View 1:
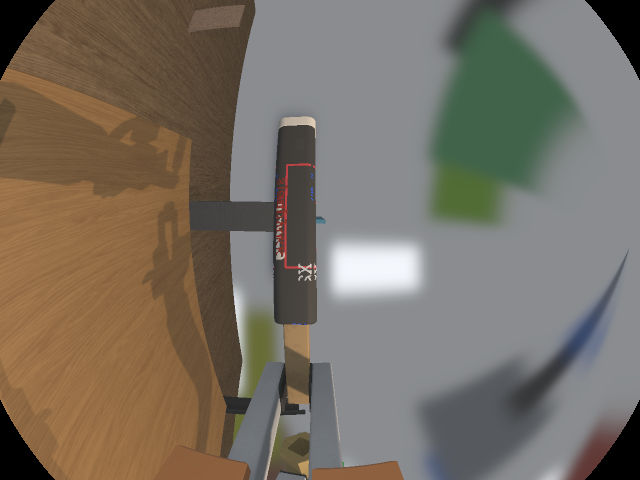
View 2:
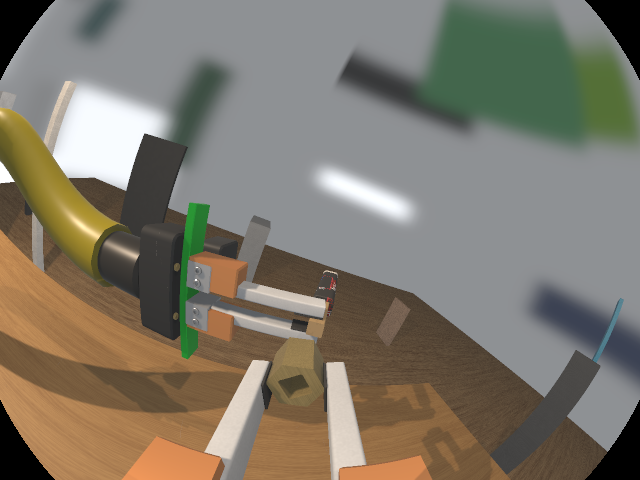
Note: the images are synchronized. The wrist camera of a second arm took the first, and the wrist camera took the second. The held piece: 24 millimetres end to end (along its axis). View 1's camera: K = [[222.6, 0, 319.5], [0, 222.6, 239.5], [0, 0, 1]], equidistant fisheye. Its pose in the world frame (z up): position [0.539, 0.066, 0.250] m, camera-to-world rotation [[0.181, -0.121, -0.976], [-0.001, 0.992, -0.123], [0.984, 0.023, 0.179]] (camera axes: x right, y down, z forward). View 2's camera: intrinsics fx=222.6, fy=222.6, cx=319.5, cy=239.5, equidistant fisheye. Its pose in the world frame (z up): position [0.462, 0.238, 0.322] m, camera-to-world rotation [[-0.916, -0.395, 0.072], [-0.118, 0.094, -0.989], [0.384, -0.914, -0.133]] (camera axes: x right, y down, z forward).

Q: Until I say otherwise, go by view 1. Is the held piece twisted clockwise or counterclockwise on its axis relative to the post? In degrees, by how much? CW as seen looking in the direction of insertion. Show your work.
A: Across its leading end, its midline runs from [288, 458] to [313, 435]
Matched to the post, that would run from [300, 461] to [302, 433]
So it's rolled about 36° counterclockwise
Answer: counterclockwise, 36°
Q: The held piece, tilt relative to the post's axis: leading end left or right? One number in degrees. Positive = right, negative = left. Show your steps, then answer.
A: Leading end at [301, 446]
20 mm back along its center line: [307, 466]
If it were straight, that would be at [303, 469]
The difference has a component of 4.4 px right
At about 1.96 px/mm, that's 4.4 / 1.96 = 2.2 mm
Its rear end leans asin(2.2 / 20) = 6° that way, so its leading end points left
Answer: -6
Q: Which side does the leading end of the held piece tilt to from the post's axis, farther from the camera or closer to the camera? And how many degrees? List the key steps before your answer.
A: Leading end at [301, 446]
20 mm back along its center line: [307, 466]
If it were straight, that would be at [303, 469]
The difference has a component of 2.4 px farther from the camera
At about 1.29 px/mm, that's 2.4 / 1.29 = 1.9 mm
Its rear end leans asin(1.9 / 20) = 5° that way, so its leading end points closer to the camera
Answer: closer, 5°
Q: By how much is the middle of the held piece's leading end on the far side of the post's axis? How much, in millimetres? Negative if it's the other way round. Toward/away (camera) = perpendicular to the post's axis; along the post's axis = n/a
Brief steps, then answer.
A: View 1: leading end at [301, 446], post at [299, 398]
View 2: leading end at [299, 356], post at [315, 329]
Let g be the gap along the axis, d the offset away from view 1's camera, and s the offset to the right in view 1
s ≈ -0.6 mm
In view 1 it looks 25.9 mm out along the axis: 0.83 g - 0.55 d = 25.9
In view 2 it looks -3.2 mm across the axis (right is positive): 1.0 d + 0.07 s = -3.2
Solving: g = 29.1 mm, d = -3.2 mm
Answer: -3.2
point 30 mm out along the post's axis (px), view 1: [302, 443]
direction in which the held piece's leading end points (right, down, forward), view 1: [-0.11, -0.99, 0.01]
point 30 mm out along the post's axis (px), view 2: [306, 358]
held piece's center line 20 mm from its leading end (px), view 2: [296, 380]
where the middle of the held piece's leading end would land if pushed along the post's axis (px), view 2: [309, 328]
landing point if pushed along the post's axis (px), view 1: [298, 401]
